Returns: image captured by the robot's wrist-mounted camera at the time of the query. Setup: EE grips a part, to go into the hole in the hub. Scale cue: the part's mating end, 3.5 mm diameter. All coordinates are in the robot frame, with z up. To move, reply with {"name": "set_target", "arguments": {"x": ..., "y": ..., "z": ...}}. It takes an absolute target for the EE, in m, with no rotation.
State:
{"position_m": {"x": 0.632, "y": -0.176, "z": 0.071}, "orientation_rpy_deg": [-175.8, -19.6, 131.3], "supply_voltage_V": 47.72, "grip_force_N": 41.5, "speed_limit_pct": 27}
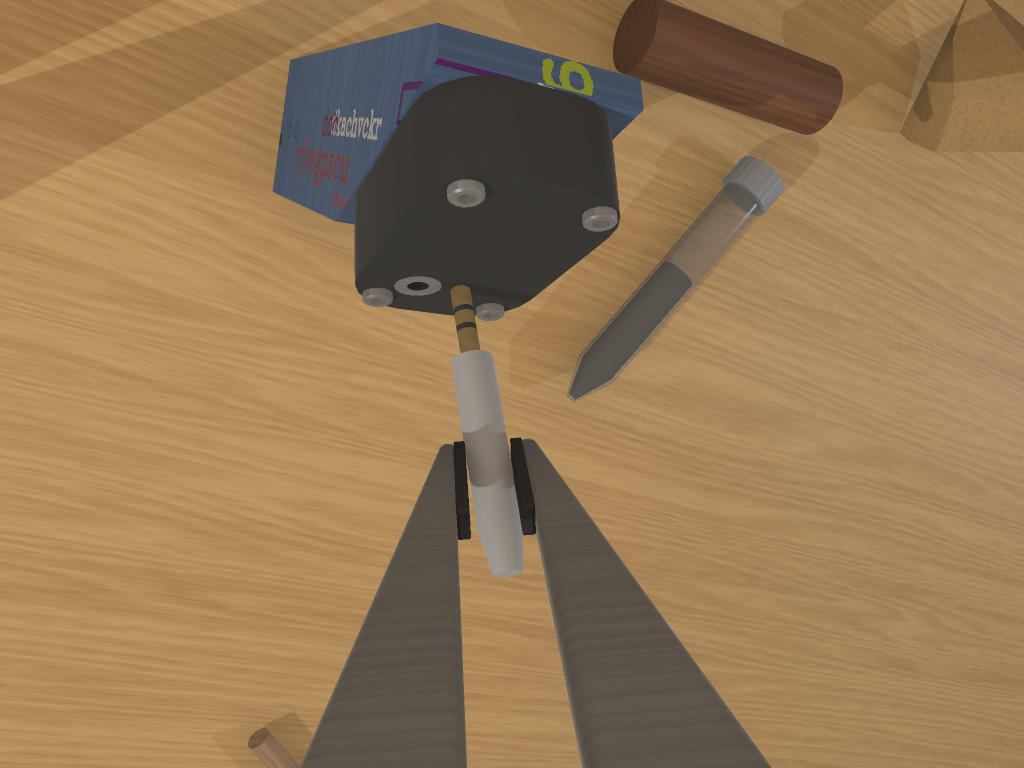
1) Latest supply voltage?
47.72 V

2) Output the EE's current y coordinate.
-0.176 m
